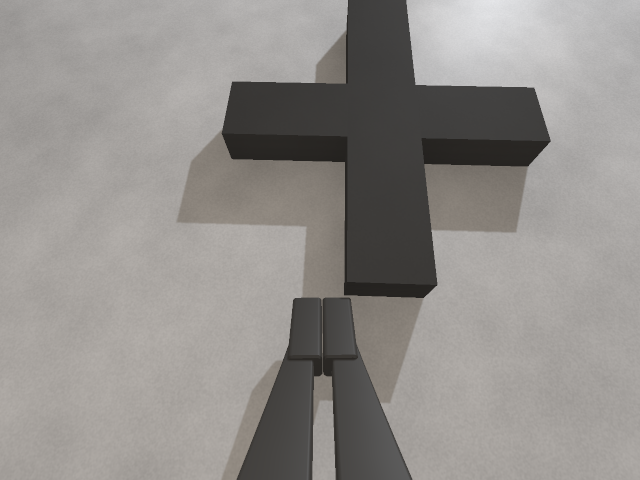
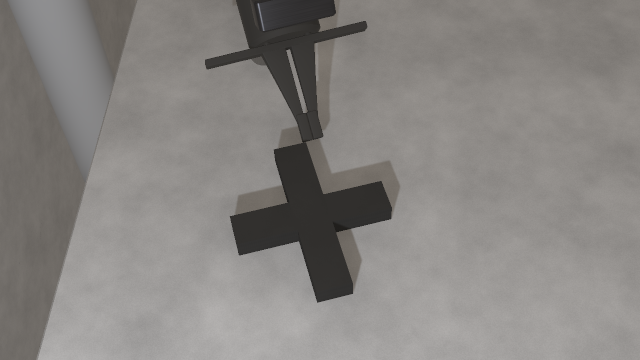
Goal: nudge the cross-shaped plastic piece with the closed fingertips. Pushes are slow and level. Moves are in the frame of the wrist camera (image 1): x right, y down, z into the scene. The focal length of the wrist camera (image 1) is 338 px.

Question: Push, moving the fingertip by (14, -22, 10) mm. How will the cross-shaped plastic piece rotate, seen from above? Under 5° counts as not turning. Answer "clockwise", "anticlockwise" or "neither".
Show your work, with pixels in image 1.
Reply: The push goes from (322, 306) to (363, 233).
In image 1, it goes mostly up.
The center of mass is at (379, 124).
The push's line passes right of the center of mass.
Pushing up, right of the center of mass, turns it counterclockwise.
Answer: anticlockwise

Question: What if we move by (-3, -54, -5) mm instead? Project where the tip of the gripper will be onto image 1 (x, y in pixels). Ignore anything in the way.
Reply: (310, 123)

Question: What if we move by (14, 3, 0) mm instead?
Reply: (370, 316)
